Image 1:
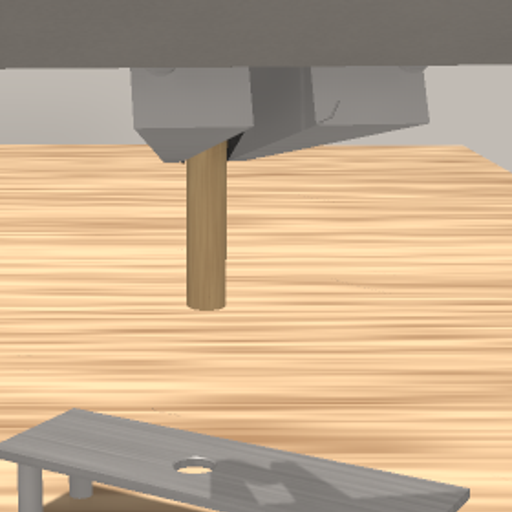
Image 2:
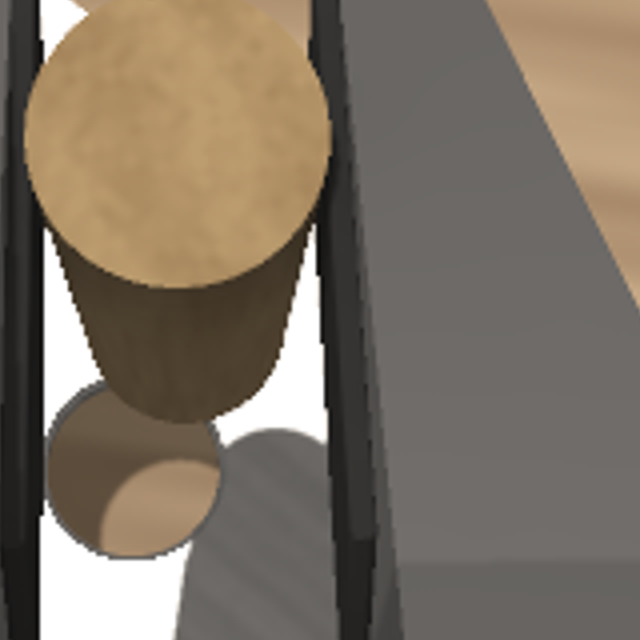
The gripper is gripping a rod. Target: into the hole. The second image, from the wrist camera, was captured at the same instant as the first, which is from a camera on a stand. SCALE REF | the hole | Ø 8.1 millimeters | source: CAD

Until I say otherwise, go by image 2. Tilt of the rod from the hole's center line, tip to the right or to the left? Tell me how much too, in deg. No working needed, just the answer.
0°

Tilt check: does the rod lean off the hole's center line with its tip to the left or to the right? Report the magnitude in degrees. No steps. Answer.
0°

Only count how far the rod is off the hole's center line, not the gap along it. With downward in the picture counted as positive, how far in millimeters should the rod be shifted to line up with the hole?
+1.5 mm

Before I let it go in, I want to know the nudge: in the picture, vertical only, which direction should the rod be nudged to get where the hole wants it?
Down

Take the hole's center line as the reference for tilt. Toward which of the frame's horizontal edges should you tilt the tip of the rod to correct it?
Toward the bottom edge

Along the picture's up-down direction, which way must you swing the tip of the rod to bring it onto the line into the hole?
Downward
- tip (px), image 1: [206, 304]
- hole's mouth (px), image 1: [194, 464]
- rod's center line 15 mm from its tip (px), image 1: [206, 227]
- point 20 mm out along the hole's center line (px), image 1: [194, 364]
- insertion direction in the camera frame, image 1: [0.00, 0.98, 0.18]
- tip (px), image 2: [185, 322]
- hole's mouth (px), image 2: [132, 466]
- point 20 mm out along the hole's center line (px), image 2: [122, 405]
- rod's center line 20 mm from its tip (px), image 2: [182, 246]
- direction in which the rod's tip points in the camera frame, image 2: [0.01, 0.26, 0.97]
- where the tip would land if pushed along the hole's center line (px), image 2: [187, 434]
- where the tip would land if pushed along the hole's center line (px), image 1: [206, 461]

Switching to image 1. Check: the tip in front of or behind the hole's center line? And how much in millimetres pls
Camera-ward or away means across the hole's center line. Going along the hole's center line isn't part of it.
1.8 mm behind

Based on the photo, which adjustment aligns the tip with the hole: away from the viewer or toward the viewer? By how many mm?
1.8 mm toward
